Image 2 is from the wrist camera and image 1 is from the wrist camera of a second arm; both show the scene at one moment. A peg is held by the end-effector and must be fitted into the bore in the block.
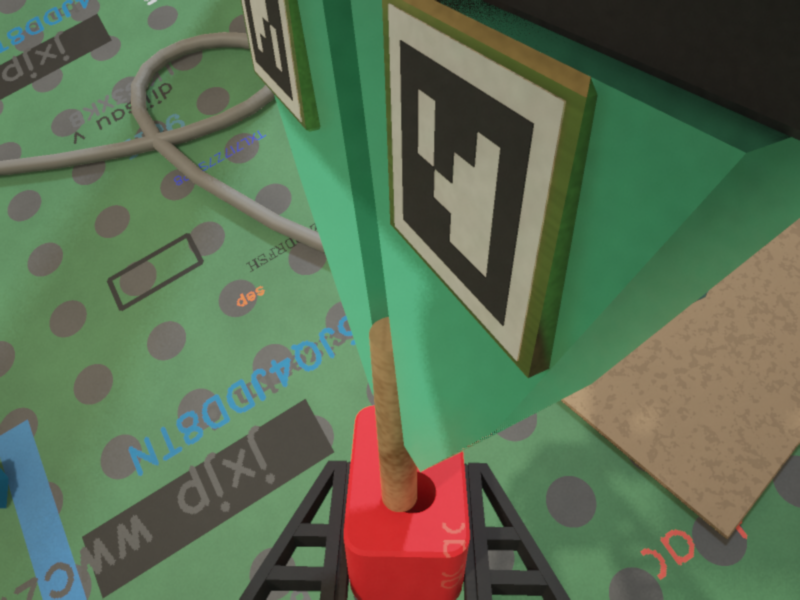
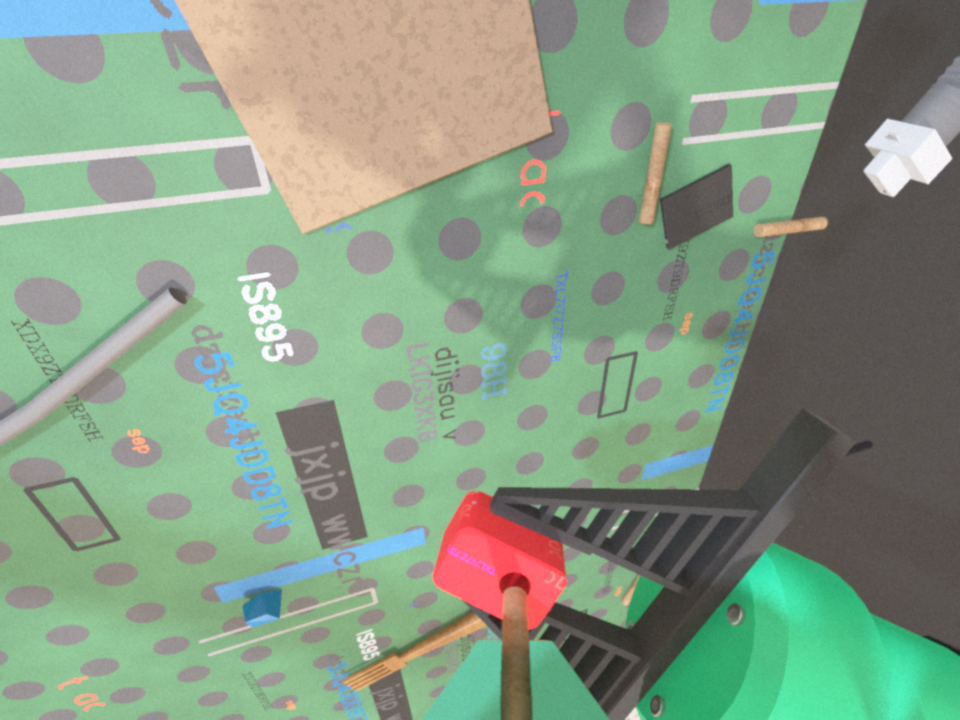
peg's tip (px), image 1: [399, 495]
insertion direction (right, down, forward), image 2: [0.09, -0.28, 0.96]
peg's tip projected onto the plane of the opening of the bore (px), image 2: [514, 594]
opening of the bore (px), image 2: [514, 585]
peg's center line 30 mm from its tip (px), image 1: [394, 371]
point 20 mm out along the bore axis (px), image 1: [414, 411]
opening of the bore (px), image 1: [412, 491]
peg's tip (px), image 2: [514, 596]
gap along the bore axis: 0.7 mm
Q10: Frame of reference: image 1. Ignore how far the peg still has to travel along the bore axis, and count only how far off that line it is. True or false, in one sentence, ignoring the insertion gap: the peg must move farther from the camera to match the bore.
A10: True, it must move farther from the camera.
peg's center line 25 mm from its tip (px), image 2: [516, 695]
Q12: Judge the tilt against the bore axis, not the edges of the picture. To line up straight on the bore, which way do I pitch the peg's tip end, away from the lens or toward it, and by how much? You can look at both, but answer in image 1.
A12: Toward the lens, 3°
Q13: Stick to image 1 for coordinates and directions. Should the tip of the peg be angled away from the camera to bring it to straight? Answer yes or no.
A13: no
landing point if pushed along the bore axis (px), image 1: [399, 497]
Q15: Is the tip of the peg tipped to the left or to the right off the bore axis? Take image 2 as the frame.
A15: left
